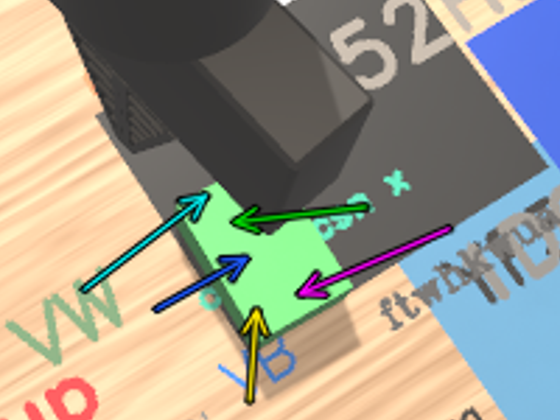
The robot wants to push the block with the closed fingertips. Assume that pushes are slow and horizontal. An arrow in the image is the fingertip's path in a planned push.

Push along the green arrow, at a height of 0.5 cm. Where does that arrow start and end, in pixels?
From (366, 206) to (235, 222)

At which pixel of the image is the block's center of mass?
(260, 252)

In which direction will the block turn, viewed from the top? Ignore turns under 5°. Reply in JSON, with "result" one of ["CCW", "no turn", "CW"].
{"result": "CCW"}
